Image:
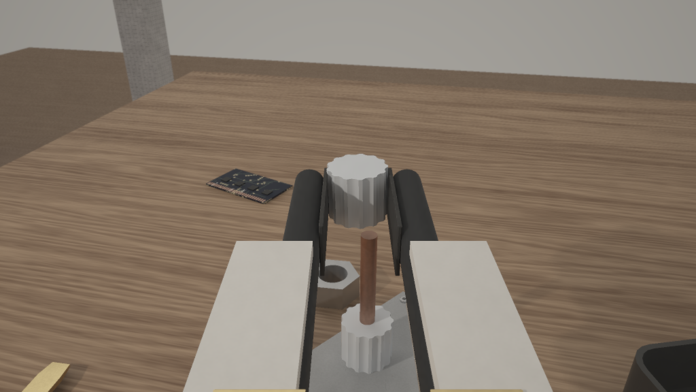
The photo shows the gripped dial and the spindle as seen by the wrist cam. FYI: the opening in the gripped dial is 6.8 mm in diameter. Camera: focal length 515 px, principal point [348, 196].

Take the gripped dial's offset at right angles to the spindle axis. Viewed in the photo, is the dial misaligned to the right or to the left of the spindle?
Left
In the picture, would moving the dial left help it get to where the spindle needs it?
No
